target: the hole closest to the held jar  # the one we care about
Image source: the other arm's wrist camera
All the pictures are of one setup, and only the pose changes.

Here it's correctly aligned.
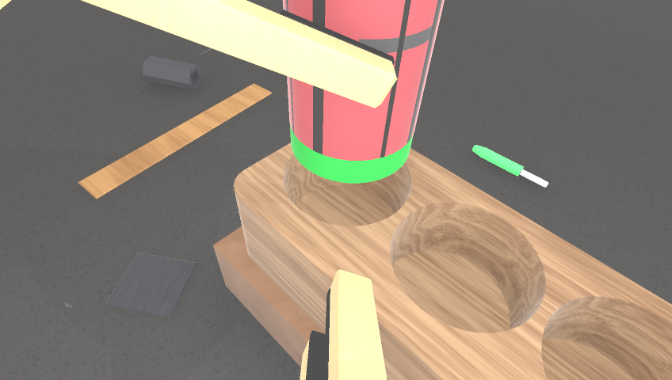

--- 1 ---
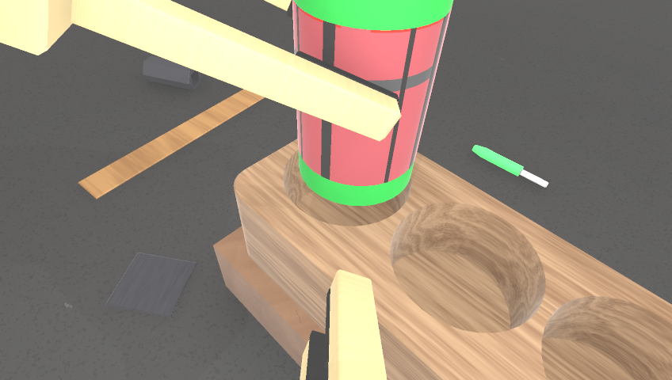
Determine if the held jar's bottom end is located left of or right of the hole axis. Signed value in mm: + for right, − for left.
2.4
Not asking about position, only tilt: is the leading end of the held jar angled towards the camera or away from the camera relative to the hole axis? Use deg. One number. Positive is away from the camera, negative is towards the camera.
0
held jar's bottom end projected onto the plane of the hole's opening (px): (354, 176)
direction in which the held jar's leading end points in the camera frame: [-0.04, 0.69, 0.72]

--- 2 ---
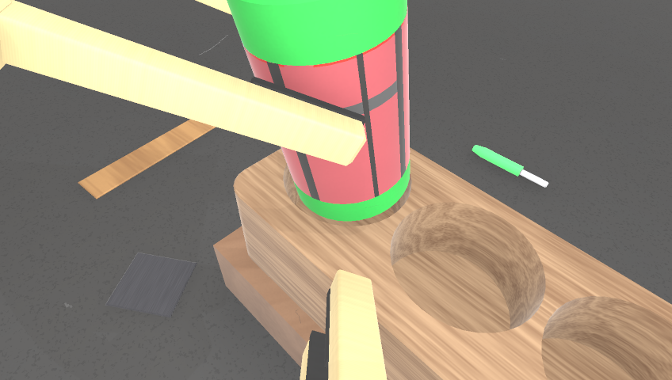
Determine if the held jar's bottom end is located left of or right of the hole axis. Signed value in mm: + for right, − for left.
1.9
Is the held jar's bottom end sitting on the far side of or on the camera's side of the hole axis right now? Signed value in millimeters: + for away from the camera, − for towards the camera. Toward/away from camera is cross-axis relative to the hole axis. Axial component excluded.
-4.6
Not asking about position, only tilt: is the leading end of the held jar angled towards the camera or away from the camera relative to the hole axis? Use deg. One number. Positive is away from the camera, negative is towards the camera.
5
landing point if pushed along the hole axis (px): (351, 184)
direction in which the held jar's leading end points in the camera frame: [0.15, 0.62, 0.77]

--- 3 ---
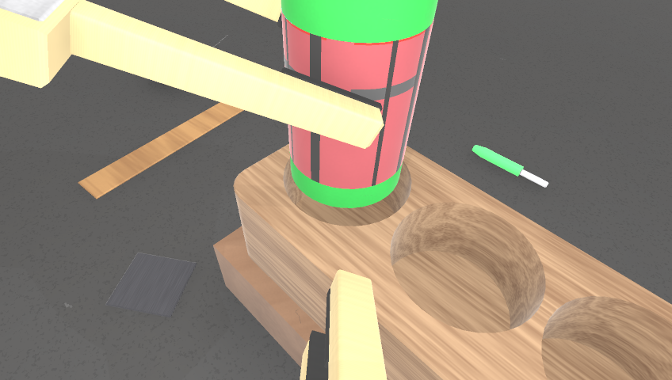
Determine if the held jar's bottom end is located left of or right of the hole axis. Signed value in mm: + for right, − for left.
-1.1
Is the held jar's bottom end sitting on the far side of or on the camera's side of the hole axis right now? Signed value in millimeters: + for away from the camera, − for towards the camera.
2.4
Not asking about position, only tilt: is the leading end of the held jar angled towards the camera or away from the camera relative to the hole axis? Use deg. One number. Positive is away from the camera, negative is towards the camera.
0
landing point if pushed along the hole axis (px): (345, 171)
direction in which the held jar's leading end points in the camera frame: [-0.04, 0.69, 0.72]

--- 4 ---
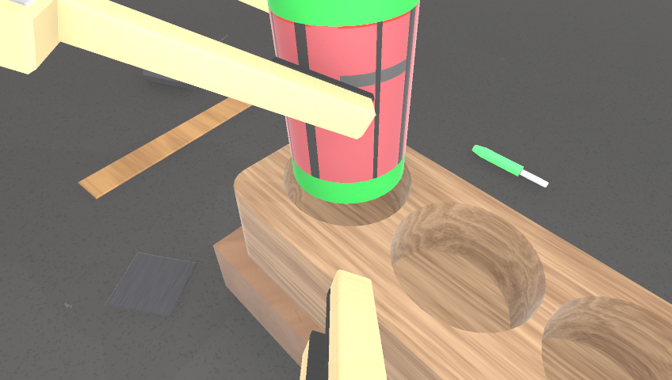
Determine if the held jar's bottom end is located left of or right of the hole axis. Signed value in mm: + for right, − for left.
0.1
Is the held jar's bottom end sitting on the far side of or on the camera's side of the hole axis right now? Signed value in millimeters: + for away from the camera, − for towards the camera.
1.9
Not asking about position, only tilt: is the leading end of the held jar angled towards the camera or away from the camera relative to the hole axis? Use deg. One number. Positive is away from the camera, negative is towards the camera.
-3
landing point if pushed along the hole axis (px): (348, 172)
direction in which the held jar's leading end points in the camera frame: [0.04, 0.73, 0.69]

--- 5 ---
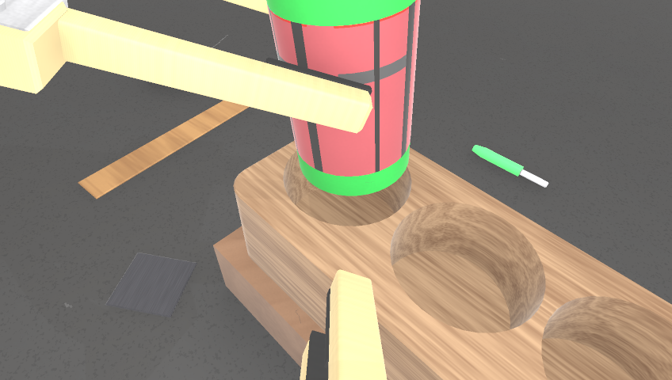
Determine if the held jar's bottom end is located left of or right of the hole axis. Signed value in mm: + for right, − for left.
1.8
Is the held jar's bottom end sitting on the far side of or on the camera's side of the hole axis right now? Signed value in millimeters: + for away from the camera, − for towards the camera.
5.3
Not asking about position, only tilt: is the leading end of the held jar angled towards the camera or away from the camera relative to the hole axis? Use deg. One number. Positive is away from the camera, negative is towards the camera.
1
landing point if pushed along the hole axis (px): (353, 166)
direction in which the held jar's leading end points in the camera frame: [0.08, 0.68, 0.73]

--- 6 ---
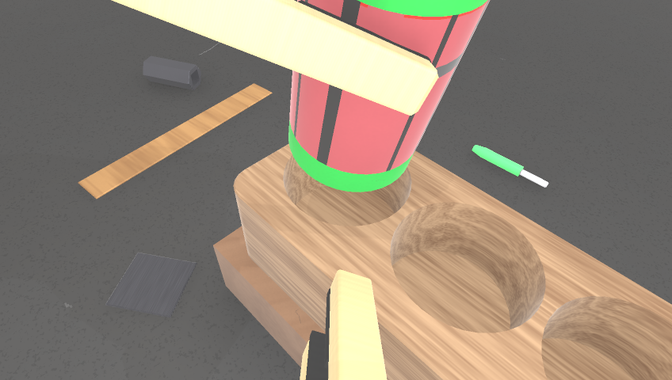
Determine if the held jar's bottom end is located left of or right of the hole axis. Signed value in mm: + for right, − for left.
-0.2
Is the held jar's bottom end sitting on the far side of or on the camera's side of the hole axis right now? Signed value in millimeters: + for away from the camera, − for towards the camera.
-4.3
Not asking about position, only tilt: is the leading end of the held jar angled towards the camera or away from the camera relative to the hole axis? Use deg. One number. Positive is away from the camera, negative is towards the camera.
10
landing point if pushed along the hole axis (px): (346, 183)
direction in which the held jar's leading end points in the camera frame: [-0.14, 0.54, 0.83]

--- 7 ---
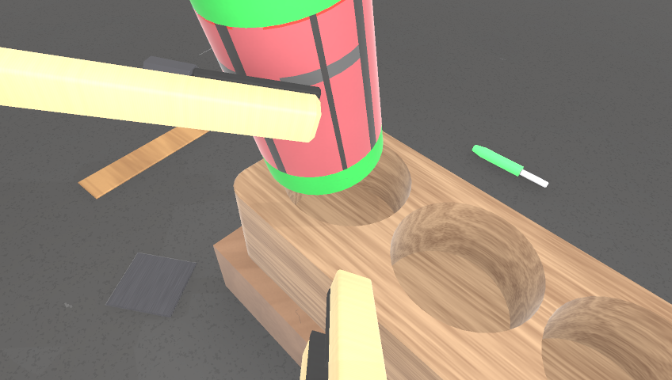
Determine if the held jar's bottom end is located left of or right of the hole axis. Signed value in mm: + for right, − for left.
-8.9
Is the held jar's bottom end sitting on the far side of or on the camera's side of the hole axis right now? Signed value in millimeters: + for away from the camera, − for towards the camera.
-1.4
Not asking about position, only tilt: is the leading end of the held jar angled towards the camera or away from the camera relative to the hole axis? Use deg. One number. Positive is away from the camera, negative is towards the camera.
9
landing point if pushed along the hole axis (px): (323, 177)
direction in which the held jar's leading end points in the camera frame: [0.15, 0.57, 0.81]
